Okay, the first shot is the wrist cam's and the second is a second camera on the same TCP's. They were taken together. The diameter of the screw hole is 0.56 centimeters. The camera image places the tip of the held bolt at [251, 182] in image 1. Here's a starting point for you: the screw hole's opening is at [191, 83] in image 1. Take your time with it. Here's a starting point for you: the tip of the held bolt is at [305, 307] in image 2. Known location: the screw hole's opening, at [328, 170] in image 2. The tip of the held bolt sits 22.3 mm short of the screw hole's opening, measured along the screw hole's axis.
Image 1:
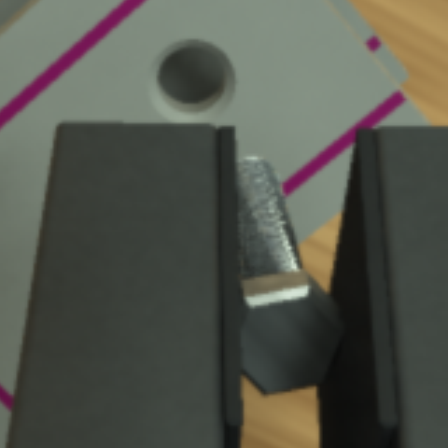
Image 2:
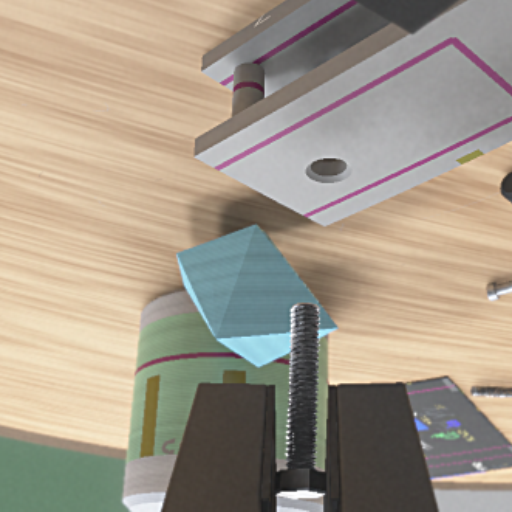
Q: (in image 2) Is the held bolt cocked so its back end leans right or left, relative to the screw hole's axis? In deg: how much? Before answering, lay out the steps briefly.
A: Leading end at [305, 307]
20 mm back along its center line: [301, 449]
If it were straight, that would be at [304, 449]
The difference has a component of 3.2 px left
At about 7.9 px/mm, that's 3.2 / 7.9 = 0.4 mm
Its back end leans asin(0.4 / 20) = 1° that way, so its leading end points right
So: 1° left
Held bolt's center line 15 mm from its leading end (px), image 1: [269, 267]
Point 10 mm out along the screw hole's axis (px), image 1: [194, 122]
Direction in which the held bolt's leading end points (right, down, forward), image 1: [-0.02, -0.47, 0.88]
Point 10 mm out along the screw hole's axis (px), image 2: [330, 229]
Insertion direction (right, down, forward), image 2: [0.04, -0.76, 0.65]
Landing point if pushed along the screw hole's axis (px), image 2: [304, 170]
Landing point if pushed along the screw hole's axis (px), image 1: [236, 86]

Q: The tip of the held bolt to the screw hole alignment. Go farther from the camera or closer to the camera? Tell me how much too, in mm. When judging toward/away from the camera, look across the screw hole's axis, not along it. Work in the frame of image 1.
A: 0.8 mm closer

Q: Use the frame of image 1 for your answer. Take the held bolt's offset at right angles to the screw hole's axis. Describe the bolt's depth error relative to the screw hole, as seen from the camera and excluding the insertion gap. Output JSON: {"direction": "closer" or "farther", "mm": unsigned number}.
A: {"direction": "farther", "mm": 0.8}
